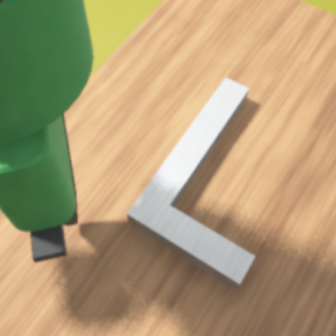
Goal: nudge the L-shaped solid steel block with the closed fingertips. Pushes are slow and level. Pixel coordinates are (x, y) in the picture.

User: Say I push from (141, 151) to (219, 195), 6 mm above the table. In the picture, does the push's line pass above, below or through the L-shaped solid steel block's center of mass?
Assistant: Through it

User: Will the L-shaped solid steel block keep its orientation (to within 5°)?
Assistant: Yes
